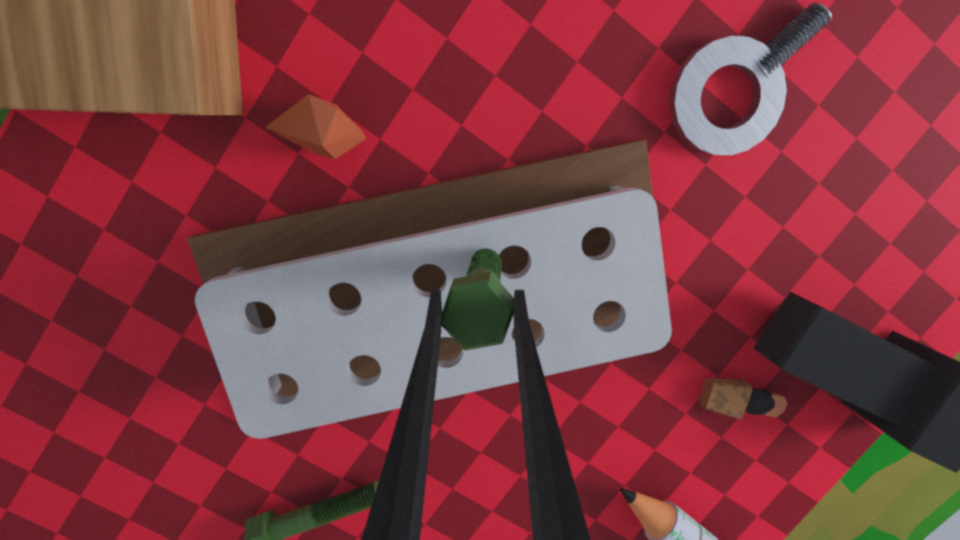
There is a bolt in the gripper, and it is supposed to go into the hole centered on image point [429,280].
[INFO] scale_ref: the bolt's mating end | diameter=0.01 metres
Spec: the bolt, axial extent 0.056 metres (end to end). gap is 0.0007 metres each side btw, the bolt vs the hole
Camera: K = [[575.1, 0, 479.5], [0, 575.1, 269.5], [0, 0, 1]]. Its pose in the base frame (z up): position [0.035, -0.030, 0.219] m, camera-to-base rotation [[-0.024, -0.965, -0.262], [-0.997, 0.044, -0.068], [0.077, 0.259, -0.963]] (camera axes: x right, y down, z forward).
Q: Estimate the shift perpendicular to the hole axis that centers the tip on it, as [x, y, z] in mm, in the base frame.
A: [-5.5, 18.5, 0.0]
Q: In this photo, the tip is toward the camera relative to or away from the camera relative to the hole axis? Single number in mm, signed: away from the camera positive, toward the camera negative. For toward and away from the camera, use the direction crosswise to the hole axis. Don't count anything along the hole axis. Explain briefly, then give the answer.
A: Tip at (486, 262), hole at (429, 280)
Gap along the axis ≈ 1.0 mm
Pushed straight in, it lands at (485, 261)
Its miss has a component of 10.1 px toward the camera
Scale that way ≈ 2.99 px/mm
Offset = 10.1 / 2.99 = 3.4 mm
Final answer: -3.4
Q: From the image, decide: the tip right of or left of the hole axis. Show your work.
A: Tip at (486, 262), hole at (429, 280)
Gap along the axis ≈ 1.0 mm
Pushed straight in, it lands at (485, 261)
Its miss has a component of 58.8 px right
Scale that way ≈ 3.1 px/mm
Offset = 58.8 / 3.1 = 19.0 mm
Final answer: Right
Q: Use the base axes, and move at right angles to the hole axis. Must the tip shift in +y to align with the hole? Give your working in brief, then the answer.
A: Move right ≈ -19.0 mm, along [0.11, -0.99, 0.00]
Move away from the camera ≈ 3.4 mm, along [-0.99, -0.11, 0.00]
y: -19.0 × -0.99 + 3.4 × -0.11 = 18.4 mm
Final answer: Yes
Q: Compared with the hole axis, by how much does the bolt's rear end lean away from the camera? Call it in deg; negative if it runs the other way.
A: -3
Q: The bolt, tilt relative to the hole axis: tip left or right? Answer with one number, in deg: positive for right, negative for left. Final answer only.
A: 7
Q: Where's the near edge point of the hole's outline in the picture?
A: (426, 264)
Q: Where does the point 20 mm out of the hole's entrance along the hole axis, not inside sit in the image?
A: (428, 299)
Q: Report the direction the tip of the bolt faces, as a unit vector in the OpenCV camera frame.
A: [0.05, -0.23, 0.97]
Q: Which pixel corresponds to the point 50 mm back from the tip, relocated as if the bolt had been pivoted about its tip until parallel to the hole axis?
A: (504, 314)
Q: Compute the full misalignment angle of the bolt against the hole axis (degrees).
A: 7°
